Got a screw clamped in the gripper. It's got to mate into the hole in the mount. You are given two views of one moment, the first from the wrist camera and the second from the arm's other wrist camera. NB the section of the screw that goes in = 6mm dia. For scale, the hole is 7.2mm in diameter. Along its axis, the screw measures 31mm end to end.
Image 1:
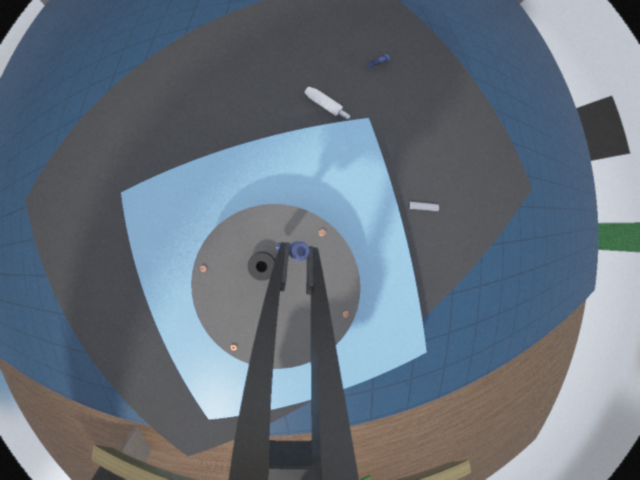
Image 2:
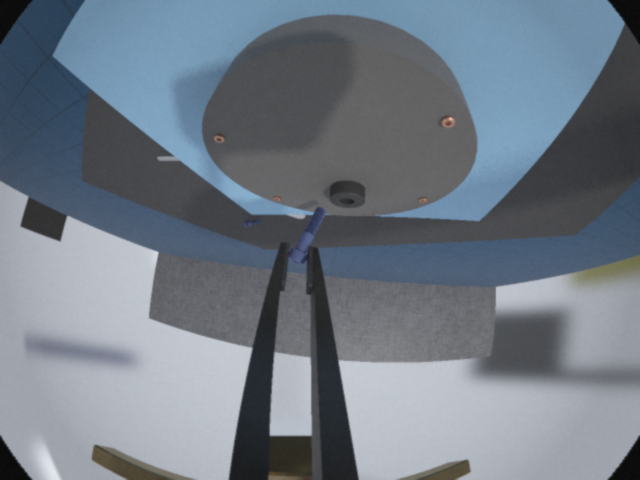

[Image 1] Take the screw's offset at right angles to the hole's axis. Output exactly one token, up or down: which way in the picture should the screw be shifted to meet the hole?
down
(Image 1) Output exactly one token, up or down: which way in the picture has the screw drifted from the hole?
up
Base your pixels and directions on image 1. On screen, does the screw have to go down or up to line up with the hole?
Down
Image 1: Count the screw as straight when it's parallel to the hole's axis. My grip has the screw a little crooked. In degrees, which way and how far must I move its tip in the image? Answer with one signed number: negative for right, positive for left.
-19°
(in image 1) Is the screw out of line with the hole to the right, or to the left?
right
